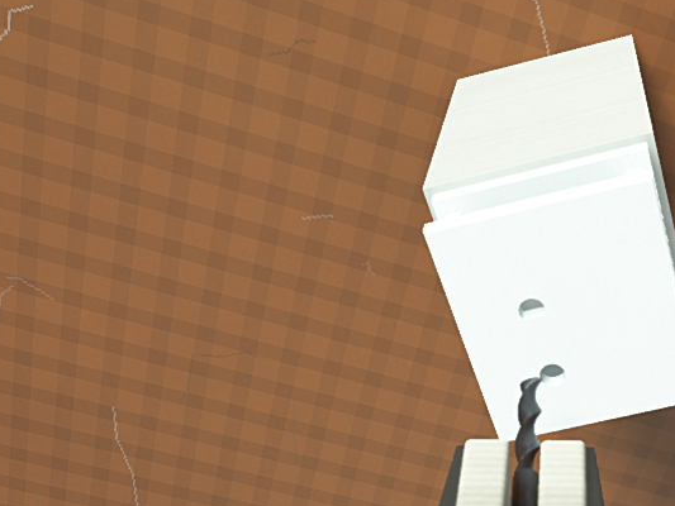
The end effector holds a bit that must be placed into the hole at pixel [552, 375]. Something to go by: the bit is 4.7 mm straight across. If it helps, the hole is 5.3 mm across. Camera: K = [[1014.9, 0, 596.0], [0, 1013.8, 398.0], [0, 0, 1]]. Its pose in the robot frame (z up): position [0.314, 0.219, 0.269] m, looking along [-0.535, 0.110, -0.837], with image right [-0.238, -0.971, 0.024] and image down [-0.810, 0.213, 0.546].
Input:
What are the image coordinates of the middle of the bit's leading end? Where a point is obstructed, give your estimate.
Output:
(531, 382)
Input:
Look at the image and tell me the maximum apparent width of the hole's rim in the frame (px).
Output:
26 px
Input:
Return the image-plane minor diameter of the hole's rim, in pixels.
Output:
22 px
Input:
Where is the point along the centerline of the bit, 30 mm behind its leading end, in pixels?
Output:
(527, 471)
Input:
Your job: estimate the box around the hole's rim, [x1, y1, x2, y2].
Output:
[539, 364, 565, 386]
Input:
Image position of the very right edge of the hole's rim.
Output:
(565, 375)
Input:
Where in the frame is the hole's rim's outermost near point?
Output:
(552, 363)
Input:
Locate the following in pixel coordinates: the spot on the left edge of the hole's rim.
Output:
(539, 374)
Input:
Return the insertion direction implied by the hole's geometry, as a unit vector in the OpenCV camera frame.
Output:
[-0.02, -0.55, 0.84]
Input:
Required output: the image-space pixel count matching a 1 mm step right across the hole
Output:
5.0
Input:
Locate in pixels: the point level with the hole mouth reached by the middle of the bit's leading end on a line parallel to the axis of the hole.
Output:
(532, 357)
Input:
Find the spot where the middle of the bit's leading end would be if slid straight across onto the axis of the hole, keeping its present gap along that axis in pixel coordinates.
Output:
(551, 401)
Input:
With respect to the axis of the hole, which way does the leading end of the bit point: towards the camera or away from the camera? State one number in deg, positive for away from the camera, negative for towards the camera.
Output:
3
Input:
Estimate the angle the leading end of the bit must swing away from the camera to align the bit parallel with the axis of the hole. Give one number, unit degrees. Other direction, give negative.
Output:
-3
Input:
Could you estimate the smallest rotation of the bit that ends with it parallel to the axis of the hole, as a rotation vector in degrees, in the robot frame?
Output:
[-1, -3, 0]
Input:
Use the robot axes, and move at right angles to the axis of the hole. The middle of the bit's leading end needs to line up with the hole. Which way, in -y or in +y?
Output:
-y
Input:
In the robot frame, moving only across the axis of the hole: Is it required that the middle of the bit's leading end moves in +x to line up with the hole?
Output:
no
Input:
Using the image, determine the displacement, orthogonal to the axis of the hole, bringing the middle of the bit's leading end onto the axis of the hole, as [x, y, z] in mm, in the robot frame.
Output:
[-5.1, -2.7, 0.0]
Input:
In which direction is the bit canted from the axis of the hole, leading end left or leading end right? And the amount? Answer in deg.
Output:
0°
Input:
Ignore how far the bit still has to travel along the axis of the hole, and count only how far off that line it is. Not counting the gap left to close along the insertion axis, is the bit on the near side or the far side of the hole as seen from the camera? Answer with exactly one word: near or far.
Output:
near
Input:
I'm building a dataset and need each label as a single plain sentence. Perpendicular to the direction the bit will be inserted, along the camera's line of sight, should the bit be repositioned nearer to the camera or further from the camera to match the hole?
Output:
It should be repositioned further from the camera.
